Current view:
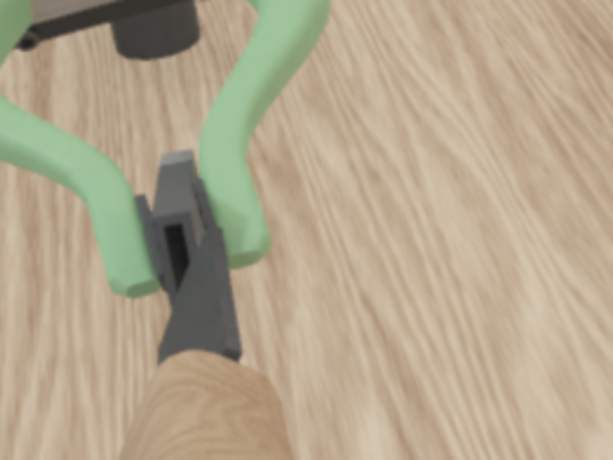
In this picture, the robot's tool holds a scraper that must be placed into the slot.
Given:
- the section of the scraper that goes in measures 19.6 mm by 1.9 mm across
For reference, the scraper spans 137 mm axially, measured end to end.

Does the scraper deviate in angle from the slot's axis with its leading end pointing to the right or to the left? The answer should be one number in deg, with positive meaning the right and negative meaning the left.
-2
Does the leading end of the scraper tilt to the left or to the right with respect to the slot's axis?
Left
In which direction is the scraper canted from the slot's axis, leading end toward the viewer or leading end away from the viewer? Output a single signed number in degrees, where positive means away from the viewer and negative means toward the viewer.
0
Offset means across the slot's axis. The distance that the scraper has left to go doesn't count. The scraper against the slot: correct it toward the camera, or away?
away
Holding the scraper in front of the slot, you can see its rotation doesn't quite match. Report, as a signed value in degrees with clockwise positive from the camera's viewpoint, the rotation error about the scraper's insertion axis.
+33 degrees
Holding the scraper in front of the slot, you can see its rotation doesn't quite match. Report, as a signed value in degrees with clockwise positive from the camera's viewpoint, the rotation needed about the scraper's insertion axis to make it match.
-33 degrees
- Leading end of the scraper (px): [188, 275]
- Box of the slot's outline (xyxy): [162, 222, 209, 359]
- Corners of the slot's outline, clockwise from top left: [162, 226], [182, 222], [209, 356], [190, 359]
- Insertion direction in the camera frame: [-0.05, -0.42, 0.91]
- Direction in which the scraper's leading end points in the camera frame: [-0.08, -0.42, 0.91]
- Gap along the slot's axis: 3 mm
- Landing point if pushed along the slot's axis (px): [188, 268]
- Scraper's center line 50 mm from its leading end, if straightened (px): [183, 394]
